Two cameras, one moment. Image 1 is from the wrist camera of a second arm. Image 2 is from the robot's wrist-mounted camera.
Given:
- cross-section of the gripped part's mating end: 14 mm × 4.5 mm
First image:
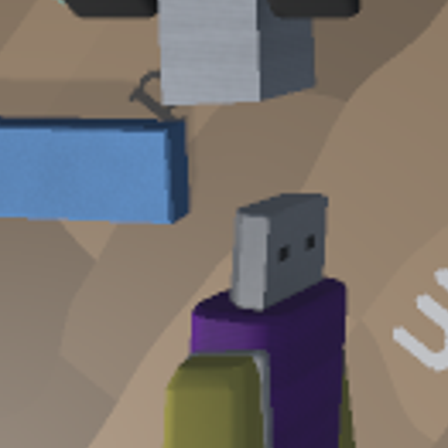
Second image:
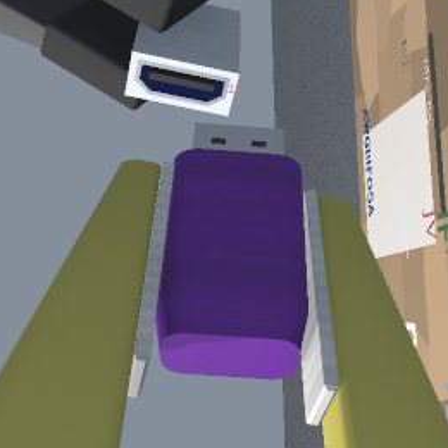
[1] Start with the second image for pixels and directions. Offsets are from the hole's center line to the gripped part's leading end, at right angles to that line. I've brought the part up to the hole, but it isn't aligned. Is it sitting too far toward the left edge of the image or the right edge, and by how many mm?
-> The right edge, 9.9 mm

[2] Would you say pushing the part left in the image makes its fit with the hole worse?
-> No

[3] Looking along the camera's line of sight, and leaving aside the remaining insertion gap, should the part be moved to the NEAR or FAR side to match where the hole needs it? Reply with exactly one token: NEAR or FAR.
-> NEAR

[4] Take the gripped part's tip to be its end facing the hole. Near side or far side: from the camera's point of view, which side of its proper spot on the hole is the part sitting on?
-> Far side

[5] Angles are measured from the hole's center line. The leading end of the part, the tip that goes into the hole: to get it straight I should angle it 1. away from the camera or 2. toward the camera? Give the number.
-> 1

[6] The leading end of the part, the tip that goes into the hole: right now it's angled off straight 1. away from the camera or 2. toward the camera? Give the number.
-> 2

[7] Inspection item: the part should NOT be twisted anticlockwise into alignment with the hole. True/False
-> True

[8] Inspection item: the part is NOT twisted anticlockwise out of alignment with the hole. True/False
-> False

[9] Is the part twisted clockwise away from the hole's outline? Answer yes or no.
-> No
